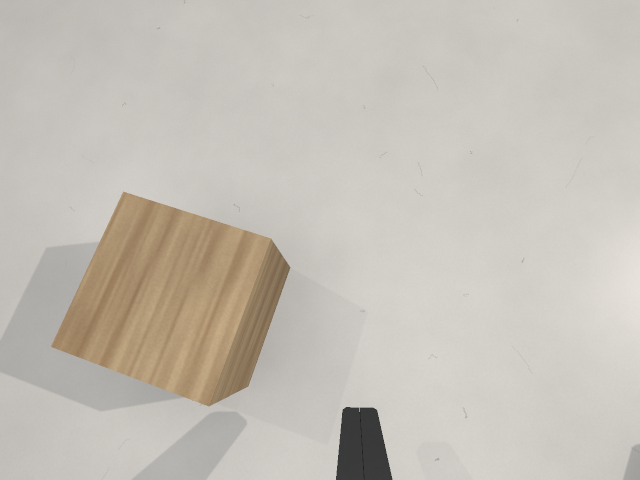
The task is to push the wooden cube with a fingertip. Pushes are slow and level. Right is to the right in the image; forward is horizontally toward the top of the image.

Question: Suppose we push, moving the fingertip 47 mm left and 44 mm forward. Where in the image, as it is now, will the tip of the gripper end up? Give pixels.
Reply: [216, 272]

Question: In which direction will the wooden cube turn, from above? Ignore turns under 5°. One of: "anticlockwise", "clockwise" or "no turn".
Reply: anticlockwise

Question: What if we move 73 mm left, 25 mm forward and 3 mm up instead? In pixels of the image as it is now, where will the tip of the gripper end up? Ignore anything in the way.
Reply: [132, 329]

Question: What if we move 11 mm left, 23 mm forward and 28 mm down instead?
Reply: [325, 337]
